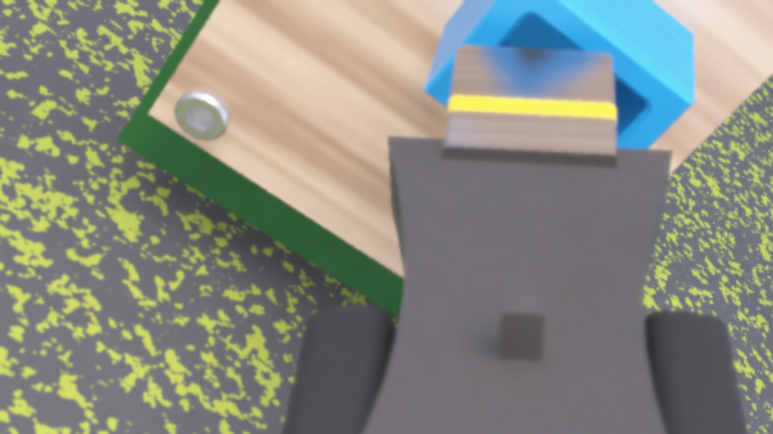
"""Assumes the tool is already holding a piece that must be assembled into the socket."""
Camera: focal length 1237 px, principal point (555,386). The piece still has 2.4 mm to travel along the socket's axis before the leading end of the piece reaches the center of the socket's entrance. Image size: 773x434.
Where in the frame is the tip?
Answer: (533,92)
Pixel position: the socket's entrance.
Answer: (557,98)
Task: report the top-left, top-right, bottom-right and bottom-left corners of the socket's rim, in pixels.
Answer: (529,14), (649,107), (583,175), (466,89)
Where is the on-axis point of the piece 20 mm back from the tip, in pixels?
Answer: (527,206)
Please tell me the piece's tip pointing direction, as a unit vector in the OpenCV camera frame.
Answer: [0.01, -0.71, 0.71]
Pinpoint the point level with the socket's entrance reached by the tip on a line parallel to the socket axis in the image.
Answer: (535,82)
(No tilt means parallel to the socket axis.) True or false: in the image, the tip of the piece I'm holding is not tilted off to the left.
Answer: False
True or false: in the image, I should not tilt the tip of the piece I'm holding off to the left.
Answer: True
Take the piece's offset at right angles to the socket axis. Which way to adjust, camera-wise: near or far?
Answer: Far.
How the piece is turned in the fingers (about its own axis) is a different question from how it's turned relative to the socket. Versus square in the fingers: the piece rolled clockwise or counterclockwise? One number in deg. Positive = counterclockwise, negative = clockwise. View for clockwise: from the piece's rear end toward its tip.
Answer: -1
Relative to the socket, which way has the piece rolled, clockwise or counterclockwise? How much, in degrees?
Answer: counterclockwise, 35°
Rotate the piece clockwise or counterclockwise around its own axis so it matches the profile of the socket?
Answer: clockwise
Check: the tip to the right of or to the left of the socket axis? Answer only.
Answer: left
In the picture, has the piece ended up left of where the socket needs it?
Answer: Yes
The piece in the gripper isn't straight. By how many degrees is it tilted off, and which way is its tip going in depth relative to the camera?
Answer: 3°, tip toward the camera
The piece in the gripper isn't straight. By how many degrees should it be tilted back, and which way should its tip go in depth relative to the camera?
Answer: 3°, tip away from the camera
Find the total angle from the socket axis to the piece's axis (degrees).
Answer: 5°
